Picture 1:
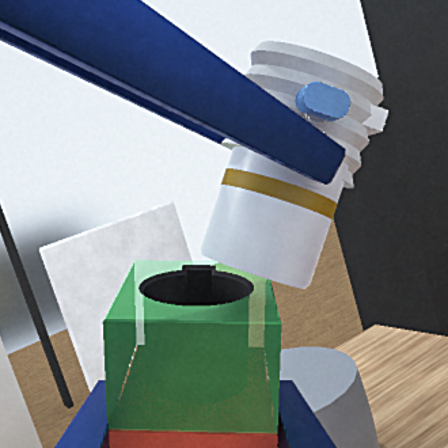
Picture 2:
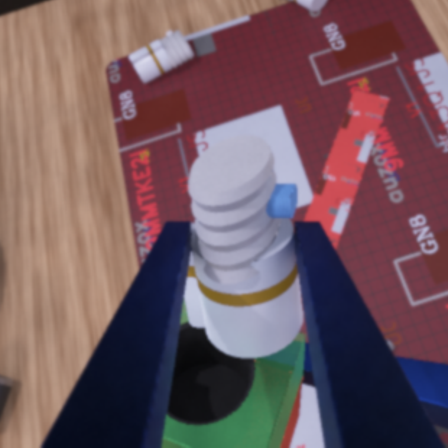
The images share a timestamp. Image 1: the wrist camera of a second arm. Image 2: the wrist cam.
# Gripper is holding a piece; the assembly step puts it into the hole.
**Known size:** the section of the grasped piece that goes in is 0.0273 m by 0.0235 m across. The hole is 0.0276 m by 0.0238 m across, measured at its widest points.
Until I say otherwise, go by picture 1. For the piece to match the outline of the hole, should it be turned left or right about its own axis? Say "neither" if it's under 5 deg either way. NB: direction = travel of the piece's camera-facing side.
left
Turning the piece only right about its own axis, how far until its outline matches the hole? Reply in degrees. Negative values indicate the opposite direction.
-7
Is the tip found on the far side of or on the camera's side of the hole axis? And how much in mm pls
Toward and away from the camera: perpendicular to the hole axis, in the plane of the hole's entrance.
camera's side, 9.2 mm
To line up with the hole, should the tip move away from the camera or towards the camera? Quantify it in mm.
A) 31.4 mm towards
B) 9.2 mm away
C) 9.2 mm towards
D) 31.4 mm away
B
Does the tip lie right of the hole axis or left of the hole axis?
right
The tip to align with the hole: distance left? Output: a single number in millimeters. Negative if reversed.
12.1
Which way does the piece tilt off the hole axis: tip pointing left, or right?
left
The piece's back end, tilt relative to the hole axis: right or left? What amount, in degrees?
right, 18 deg
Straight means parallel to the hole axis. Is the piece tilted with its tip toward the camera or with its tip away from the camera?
It's tilted 13° with its tip toward the camera.
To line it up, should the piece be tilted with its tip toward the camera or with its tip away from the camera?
Tilt it 13° with its tip away from the camera.
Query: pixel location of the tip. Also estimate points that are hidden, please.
[252, 271]
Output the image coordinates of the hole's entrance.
[196, 286]
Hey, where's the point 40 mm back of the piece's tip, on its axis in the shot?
[314, 84]
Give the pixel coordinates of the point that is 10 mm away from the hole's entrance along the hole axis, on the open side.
[196, 242]
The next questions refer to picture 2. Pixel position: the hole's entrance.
[201, 368]
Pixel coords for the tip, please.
[254, 323]
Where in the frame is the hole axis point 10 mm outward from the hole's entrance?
[198, 349]
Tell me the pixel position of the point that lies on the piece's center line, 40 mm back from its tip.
[233, 176]
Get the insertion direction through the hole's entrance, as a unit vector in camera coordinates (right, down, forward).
[0.02, 0.74, 0.68]
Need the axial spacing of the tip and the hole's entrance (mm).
6.5 mm
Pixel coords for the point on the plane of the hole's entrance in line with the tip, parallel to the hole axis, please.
[255, 336]
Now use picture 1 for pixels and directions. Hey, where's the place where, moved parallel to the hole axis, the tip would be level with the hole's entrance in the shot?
[252, 301]
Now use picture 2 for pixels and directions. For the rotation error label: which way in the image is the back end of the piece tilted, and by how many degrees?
Left, 3°
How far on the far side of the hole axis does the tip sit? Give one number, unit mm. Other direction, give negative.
6.4
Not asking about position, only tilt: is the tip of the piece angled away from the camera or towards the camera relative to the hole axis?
towards
